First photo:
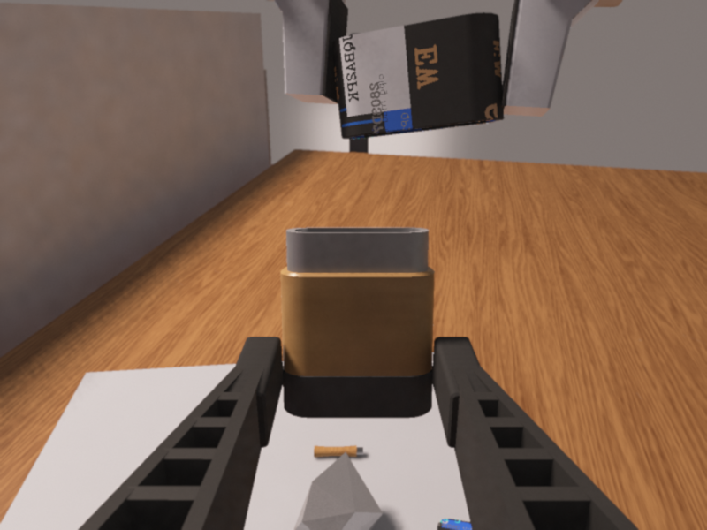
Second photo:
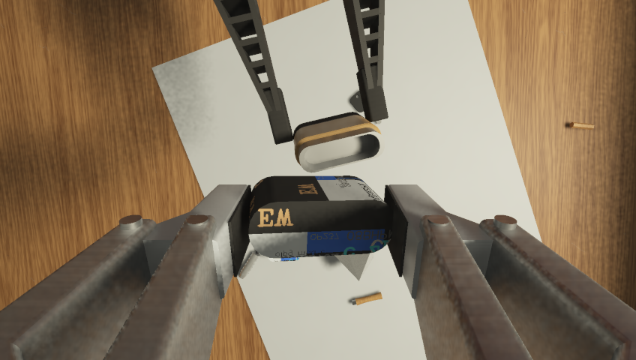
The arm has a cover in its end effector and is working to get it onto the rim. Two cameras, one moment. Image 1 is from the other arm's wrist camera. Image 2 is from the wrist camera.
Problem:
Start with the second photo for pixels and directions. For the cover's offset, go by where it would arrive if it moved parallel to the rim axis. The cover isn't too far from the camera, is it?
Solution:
Yes, it is.
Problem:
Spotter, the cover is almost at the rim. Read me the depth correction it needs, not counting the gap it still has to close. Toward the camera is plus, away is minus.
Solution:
+4 mm
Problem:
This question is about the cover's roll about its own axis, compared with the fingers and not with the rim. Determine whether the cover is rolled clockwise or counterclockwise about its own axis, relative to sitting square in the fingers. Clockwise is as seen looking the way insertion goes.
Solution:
clockwise
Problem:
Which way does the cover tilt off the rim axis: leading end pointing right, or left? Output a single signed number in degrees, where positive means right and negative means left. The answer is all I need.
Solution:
-6
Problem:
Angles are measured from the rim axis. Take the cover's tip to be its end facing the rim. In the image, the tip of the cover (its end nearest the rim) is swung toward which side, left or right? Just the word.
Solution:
left
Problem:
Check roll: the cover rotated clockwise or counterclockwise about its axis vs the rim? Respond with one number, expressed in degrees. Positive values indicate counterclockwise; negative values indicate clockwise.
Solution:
-16
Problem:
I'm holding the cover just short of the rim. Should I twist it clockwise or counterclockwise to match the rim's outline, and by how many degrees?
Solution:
Counterclockwise, 16 degrees.
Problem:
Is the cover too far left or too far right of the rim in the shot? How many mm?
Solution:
Left, 17 mm
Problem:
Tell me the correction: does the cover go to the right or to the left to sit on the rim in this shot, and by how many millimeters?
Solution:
To the right, 17 millimeters
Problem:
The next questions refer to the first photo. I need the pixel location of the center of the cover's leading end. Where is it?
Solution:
(420, 129)
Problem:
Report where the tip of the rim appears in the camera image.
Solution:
(357, 229)
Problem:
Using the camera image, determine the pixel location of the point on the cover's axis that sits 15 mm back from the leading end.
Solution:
(415, 67)
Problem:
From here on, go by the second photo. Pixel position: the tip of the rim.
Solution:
(342, 152)
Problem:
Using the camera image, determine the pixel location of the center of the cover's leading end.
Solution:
(311, 198)
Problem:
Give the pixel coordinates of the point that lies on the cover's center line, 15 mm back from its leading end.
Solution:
(319, 216)
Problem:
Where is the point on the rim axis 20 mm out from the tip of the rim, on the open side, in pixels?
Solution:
(351, 166)
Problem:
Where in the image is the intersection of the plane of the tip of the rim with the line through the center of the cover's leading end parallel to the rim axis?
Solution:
(307, 175)
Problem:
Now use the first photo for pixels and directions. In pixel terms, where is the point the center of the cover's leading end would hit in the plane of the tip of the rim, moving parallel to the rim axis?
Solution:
(418, 227)
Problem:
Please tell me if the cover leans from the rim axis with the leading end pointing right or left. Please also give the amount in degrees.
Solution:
6° right
